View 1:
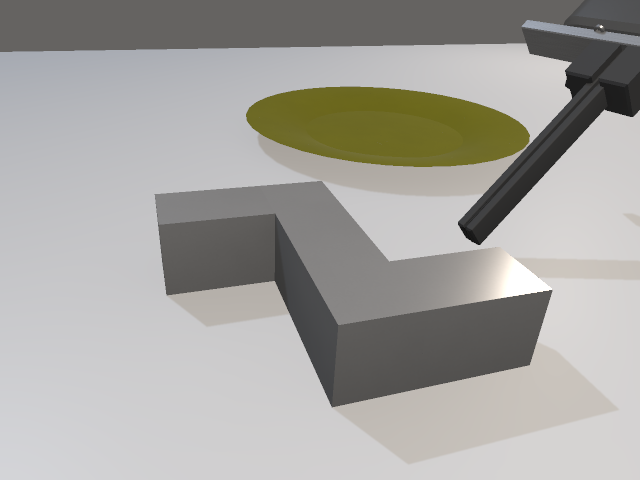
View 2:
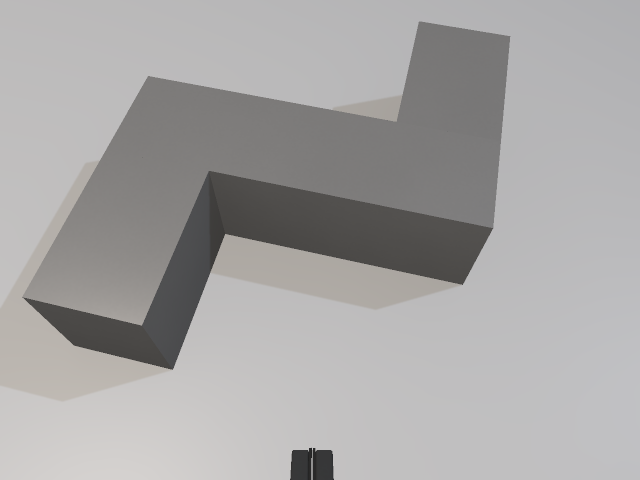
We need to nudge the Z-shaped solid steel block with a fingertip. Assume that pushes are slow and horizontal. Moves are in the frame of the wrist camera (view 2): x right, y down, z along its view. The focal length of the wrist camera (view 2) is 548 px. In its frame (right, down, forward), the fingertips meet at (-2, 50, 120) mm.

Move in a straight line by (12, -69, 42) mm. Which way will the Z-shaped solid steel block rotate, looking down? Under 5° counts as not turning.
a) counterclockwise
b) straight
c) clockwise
a
